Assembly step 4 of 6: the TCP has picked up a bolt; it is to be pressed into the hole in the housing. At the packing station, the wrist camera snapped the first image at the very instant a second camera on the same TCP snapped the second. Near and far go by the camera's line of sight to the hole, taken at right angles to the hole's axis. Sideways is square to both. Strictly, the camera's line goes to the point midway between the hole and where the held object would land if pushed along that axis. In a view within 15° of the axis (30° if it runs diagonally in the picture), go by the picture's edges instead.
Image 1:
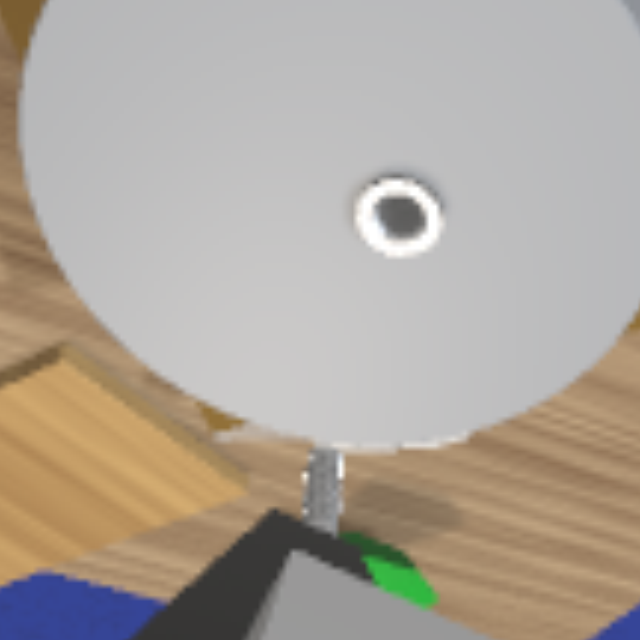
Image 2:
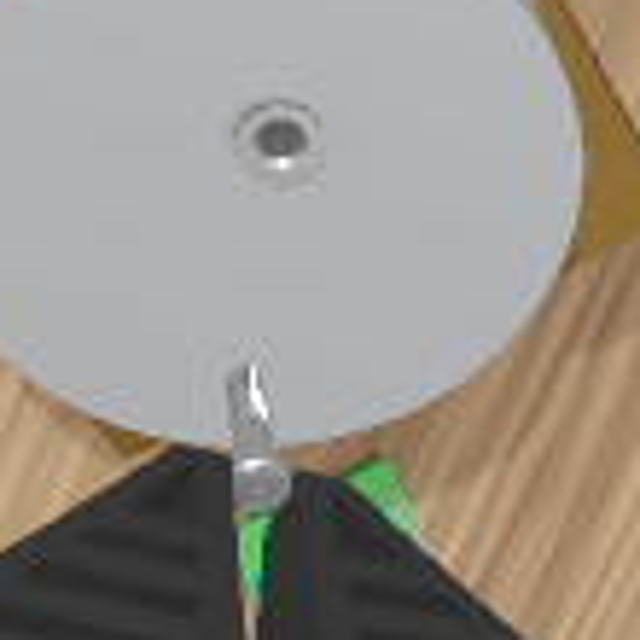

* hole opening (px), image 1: (399, 218)
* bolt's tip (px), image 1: (325, 458)
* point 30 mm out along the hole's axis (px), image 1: (340, 397)
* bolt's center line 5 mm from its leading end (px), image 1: (321, 502)
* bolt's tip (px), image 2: (246, 379)
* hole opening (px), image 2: (280, 143)
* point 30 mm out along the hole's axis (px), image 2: (287, 304)
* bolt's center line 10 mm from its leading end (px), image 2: (253, 443)
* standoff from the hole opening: 42.5 mm
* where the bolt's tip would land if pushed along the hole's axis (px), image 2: (245, 134)
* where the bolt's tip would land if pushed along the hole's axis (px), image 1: (412, 190)
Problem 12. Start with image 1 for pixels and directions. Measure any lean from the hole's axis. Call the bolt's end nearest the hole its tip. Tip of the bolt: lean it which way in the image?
Right
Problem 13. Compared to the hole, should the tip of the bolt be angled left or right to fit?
Right.
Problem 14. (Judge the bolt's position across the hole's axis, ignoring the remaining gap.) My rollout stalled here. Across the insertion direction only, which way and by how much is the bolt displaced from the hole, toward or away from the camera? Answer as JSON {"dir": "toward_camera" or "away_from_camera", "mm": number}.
{"dir": "toward_camera", "mm": 3.6}
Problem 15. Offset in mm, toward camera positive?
3.6 mm
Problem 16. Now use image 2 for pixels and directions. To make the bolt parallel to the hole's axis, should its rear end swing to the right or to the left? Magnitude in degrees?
left, 3°
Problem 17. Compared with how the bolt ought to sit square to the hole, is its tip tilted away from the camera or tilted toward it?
Away from the camera
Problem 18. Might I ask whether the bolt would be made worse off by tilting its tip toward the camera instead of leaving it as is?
No
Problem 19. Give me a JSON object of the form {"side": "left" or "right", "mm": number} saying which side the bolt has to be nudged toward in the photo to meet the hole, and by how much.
{"side": "right", "mm": 3.4}
